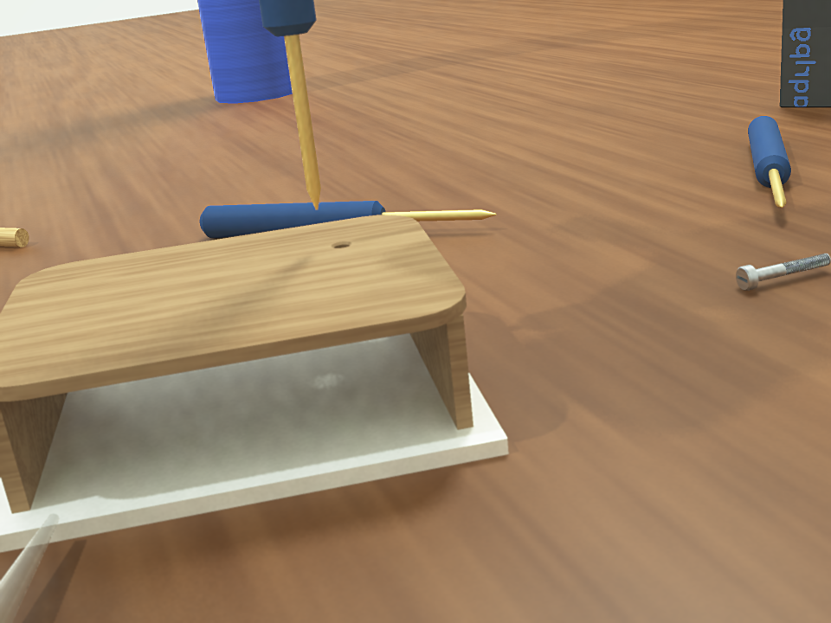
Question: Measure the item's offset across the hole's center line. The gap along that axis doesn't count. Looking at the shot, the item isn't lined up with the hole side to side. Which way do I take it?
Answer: Right

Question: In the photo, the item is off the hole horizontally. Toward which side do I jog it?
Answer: The right side
